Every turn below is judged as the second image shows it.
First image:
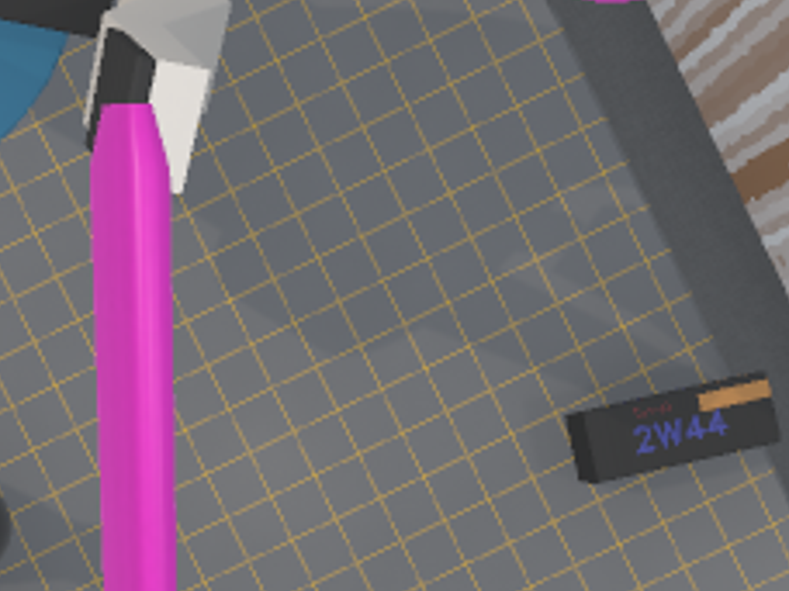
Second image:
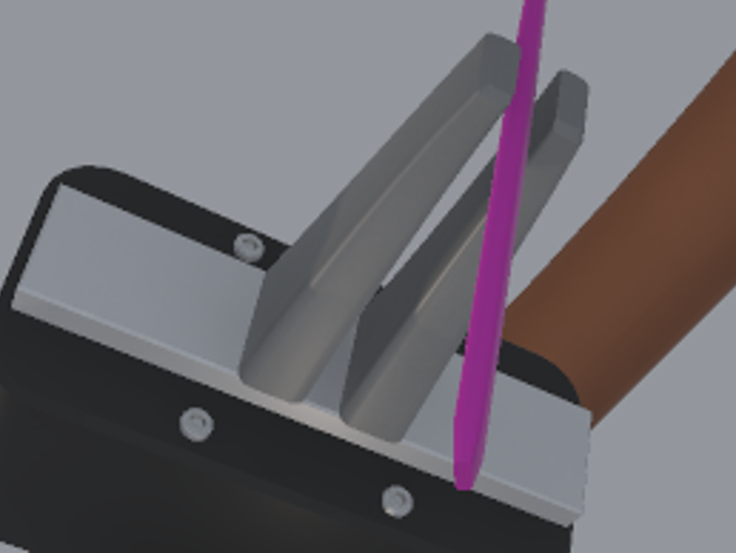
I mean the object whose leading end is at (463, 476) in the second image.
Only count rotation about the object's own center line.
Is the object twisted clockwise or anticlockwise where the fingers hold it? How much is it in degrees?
Anticlockwise, 29°
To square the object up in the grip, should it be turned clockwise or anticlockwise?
Clockwise
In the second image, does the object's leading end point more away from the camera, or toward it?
Toward
